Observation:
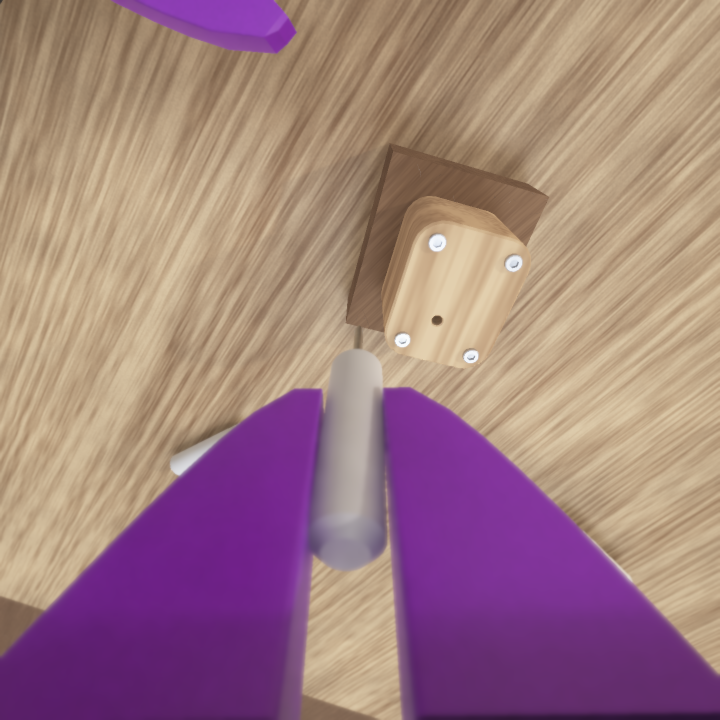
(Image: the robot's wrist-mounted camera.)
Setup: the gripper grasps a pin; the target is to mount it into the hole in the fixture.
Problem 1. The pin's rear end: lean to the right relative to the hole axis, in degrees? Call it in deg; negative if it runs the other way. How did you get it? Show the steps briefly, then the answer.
Tip at (359, 325)
50 mm back along its center line: (349, 482)
If it were straight, that would be at (355, 485)
The difference has a component of 4.9 px to the left
At about 6.94 px/mm, that's 4.9 / 6.94 = 0.7 mm
Its rear end leans asin(0.7 / 50) = 1° that way, so its tip points to the right
=> -1

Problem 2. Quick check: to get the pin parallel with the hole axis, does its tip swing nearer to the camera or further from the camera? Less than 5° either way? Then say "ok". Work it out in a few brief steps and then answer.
If it were straight, the pin would be seen about 27° from end-on
It's seen about 27° from end-on
Its rear end leans 27 - 27 = 0°
=> ok

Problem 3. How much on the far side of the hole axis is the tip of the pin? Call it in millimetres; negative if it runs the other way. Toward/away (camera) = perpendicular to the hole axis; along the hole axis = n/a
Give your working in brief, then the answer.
Tip at (359, 325), hole at (437, 320)
Gap along the axis ≈ 15.7 mm
Pushed straight in, it lands at (359, 298)
Its miss has a component of 34.2 px nearer to the camera
Scale that way ≈ 3.35 px/mm
Offset = 34.2 / 3.35 = 10.2 mm
=> -10.2

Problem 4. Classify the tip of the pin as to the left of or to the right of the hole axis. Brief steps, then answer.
Tip at (359, 325), hole at (437, 320)
Gap along the axis ≈ 15.7 mm
Pushed straight in, it lands at (359, 298)
Its miss has a component of 73.0 px to the left
Scale that way ≈ 3.71 px/mm
Offset = 73.0 / 3.71 = 19.7 mm
=> left

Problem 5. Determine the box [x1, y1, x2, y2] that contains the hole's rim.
[431, 315, 442, 325]

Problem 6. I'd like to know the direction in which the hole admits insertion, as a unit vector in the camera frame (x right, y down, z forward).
[0.01, -0.52, 0.85]

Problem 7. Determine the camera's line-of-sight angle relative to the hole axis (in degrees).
28°

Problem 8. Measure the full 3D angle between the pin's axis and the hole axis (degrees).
1°
